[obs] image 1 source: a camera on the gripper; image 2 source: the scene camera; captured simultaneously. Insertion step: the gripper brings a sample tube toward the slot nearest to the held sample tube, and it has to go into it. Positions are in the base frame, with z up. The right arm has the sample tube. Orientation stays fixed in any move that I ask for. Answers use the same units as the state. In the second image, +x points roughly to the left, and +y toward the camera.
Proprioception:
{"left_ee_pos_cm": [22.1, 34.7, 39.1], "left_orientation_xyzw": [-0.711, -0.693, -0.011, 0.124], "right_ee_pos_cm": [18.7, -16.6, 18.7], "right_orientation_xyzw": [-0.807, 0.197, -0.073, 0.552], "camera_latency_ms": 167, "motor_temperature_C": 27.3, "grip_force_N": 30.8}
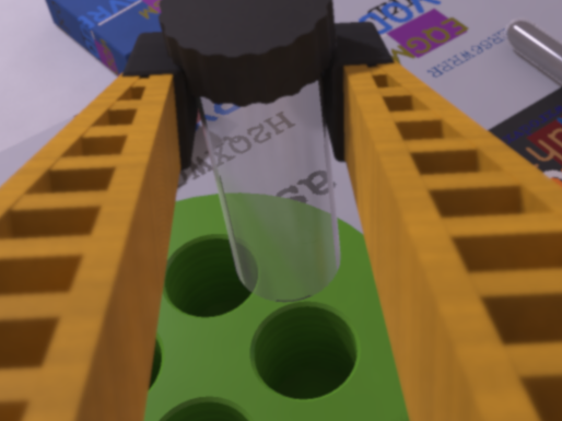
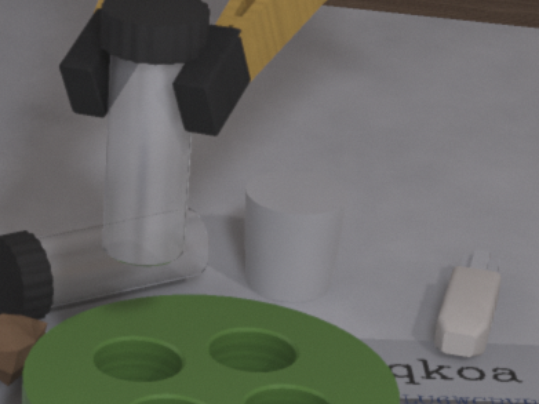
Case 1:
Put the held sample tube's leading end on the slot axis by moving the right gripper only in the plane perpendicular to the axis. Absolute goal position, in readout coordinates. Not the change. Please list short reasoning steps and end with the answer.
Now at [18.7, -16.6, 18.7]
Move by [0.0, -0.1, 0.0]
x: 18.7 + 0.0 = 18.7
y: -16.6 - 0.1 = -16.7
z: 18.7 + 0.0 = 18.7
Answer: [18.7, -16.7, 18.7]
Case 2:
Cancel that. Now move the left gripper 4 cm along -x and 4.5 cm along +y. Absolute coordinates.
[18.1, 39.2, 39.1]
